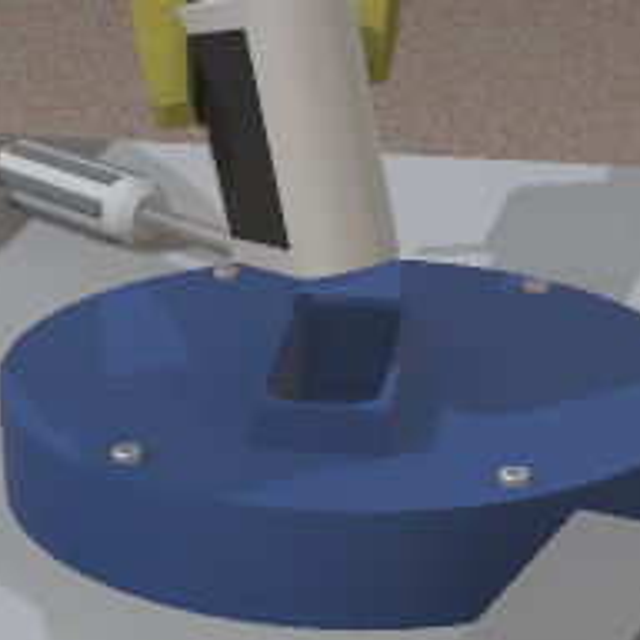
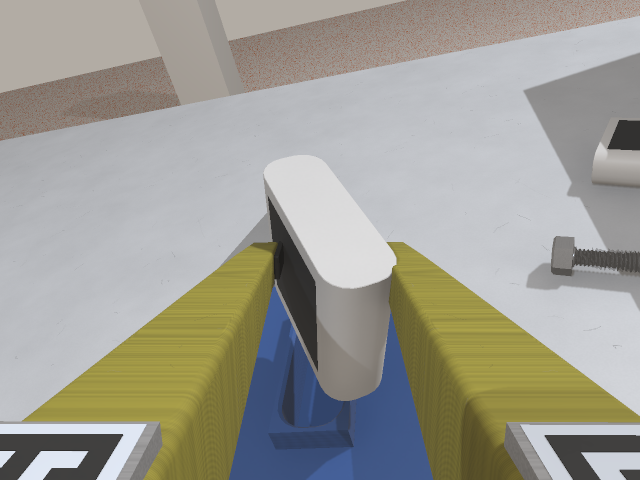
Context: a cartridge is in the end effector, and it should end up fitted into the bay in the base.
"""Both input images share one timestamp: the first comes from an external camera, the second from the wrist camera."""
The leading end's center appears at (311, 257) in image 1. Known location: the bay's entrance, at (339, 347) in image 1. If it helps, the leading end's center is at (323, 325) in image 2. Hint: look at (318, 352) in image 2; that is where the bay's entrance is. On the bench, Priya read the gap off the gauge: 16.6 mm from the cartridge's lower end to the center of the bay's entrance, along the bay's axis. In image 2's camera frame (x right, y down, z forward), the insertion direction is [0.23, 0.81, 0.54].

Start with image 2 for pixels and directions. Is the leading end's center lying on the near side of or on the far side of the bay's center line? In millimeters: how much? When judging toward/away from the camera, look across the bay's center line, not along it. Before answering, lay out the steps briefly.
Image 2: leading end at (323, 325), bay at (318, 352)
Image 1: leading end at (311, 257), bay at (339, 347)
Let g be the gap along the axis, d the offset away from image 2's camera, and s the offset to the right in image 2
s ≈ 4.8 mm
In image 2 it looks 7.9 mm out along the axis: 0.7 g + 0.71 d - 0.01 s = 7.9
In image 1 it looks 17.0 mm out along the axis: 0.94 g - 0.33 d - 0.08 s = 17.0
Solving: g = 16.7 mm, d = -5.2 mm
Answer: Near side, 5.2 mm
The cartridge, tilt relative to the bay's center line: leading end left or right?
Left
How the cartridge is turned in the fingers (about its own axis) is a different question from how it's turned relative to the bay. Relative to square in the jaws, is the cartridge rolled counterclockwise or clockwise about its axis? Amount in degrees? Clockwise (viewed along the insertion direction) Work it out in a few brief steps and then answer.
Across its leading end, its midline runs from (296, 334) to (350, 316)
Square in the fingers, that would run from (294, 325) to (353, 325)
So it's rolled about 23° counterclockwise
Answer: Counterclockwise, 23°
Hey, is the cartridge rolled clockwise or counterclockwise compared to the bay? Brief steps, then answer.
Across its leading end, its midline runs from (296, 334) to (350, 316)
Matched to the bay, that would run from (295, 323) to (353, 327)
So it's rolled about 28° counterclockwise
Answer: Counterclockwise
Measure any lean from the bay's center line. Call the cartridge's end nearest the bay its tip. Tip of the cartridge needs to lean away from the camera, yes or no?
No
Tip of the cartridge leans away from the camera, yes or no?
Yes
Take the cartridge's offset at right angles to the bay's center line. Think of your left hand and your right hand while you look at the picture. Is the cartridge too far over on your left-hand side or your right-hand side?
It's too far over on the right-hand side.
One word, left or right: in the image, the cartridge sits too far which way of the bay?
right
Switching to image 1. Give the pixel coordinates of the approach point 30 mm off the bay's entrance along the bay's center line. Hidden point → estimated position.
(343, 193)
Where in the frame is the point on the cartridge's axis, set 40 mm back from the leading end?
(268, 41)
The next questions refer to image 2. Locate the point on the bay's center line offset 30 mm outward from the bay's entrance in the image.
(297, 290)
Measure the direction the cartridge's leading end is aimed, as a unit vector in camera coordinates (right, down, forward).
[0.01, 0.74, 0.67]
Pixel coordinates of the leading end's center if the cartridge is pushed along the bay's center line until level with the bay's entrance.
(334, 358)
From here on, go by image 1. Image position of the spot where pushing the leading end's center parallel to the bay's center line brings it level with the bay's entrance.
(310, 340)
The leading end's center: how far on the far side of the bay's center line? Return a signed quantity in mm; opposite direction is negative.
+4.1
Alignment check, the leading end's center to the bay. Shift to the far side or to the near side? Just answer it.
Near side
